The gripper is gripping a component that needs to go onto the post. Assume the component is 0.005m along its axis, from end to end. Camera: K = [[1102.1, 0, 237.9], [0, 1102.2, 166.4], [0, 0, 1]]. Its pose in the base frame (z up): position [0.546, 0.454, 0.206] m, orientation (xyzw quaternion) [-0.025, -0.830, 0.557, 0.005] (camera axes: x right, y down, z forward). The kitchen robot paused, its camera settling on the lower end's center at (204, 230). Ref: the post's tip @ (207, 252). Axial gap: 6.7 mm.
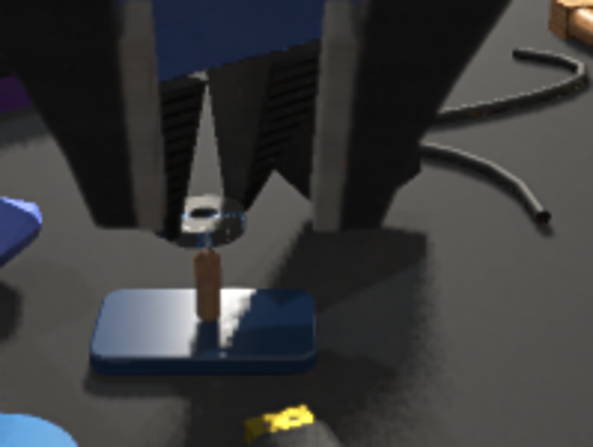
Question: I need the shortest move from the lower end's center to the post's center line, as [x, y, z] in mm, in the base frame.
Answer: [-0.4, 0.4, 0.0]
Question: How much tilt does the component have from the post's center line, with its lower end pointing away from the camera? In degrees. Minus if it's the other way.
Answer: 1
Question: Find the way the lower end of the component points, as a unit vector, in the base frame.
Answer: [-0.05, -0.01, -1.00]
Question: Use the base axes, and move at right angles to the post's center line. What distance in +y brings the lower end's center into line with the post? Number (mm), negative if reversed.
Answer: 0.4
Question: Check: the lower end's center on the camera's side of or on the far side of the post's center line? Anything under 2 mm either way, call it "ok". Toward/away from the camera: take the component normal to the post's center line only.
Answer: ok
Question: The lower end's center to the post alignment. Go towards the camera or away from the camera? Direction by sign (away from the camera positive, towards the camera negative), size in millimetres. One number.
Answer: -0.4
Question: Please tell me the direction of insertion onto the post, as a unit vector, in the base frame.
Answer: [0.00, 0.00, -1.00]
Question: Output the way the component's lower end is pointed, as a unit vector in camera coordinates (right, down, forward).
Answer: [0.07, 0.92, 0.39]
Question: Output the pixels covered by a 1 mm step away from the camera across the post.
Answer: 1.6
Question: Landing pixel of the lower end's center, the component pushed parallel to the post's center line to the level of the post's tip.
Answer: (205, 251)
